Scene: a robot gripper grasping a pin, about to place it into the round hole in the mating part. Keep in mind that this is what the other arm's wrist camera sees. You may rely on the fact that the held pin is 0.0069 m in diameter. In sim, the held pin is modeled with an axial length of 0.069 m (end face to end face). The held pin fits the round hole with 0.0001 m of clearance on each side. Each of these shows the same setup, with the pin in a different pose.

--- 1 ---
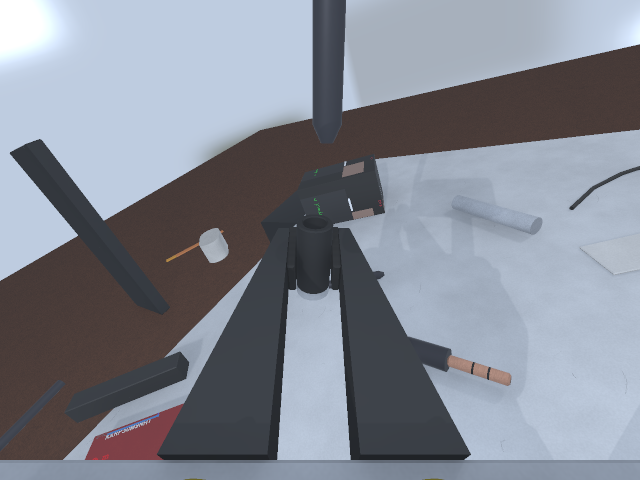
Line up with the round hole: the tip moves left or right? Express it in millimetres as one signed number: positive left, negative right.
2.3
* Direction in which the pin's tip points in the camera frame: [0.00, 0.92, 0.40]

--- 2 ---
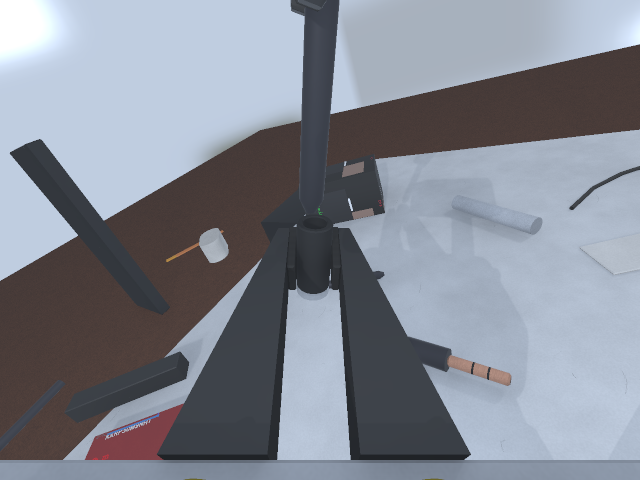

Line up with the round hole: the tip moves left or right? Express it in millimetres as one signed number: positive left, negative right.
-1.4
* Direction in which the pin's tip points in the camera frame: [-0.06, 0.83, 0.56]

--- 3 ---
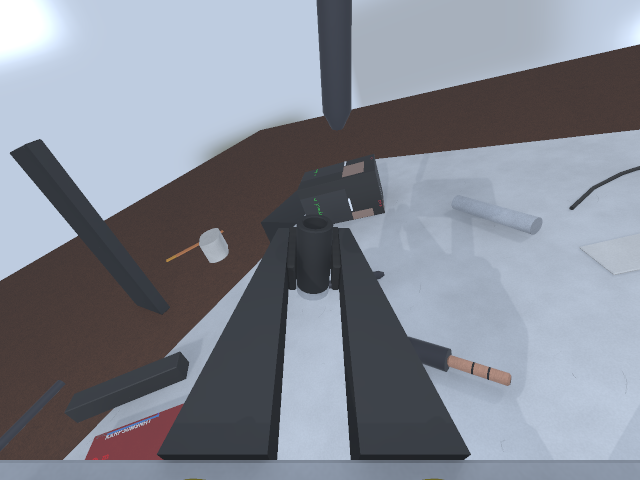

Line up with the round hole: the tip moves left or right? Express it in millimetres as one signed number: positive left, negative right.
4.8
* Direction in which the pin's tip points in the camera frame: [0.07, 0.75, 0.65]

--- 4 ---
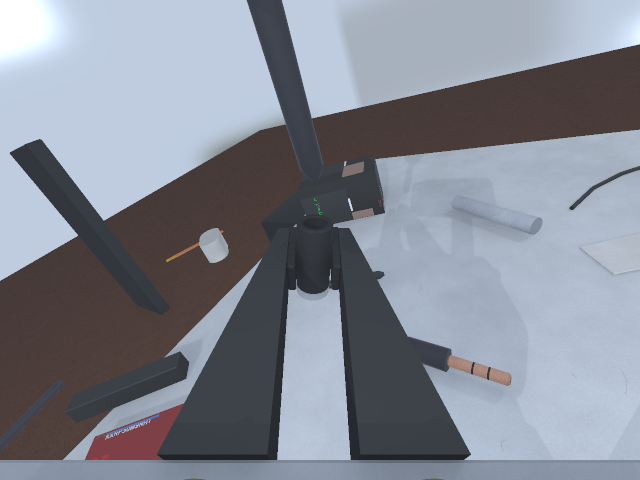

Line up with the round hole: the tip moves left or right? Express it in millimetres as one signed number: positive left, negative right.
-0.4
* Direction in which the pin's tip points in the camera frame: [0.24, 0.70, 0.68]
